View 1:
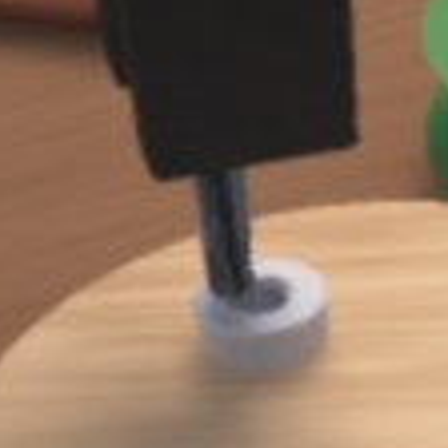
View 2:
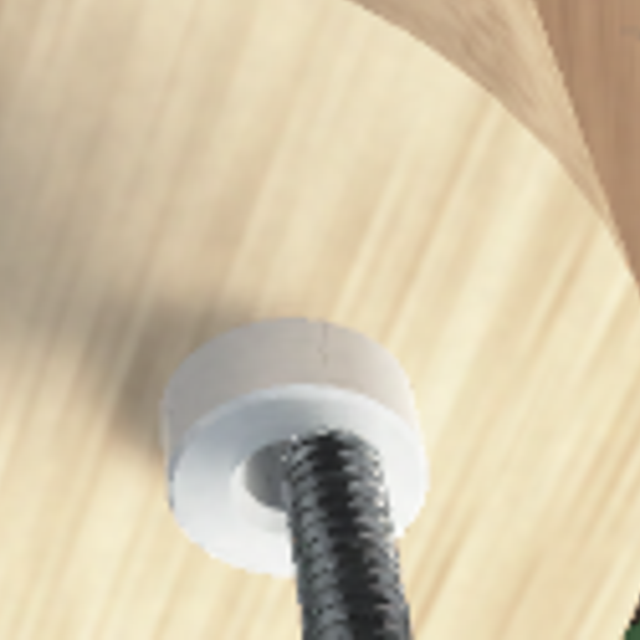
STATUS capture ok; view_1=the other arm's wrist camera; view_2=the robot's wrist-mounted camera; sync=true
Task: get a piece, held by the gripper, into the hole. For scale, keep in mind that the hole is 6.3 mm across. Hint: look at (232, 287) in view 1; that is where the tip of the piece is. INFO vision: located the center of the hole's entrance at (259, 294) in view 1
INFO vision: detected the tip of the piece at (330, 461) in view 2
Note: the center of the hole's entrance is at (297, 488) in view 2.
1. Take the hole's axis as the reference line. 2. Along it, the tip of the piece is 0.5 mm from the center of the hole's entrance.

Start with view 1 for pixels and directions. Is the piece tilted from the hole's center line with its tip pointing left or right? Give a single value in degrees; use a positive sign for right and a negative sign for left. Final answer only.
0

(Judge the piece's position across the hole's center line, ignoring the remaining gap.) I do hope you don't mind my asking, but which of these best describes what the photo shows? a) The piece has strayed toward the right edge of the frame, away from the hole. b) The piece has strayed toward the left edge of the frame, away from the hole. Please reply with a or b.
b

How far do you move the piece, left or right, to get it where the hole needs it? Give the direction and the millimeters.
3 mm right

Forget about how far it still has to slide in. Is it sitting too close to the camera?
No

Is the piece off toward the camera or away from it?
away
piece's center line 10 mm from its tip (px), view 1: (223, 212)
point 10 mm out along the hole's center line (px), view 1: (252, 219)
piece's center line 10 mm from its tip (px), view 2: (356, 628)
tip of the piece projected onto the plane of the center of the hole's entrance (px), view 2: (329, 454)
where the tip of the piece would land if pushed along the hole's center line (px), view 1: (232, 290)
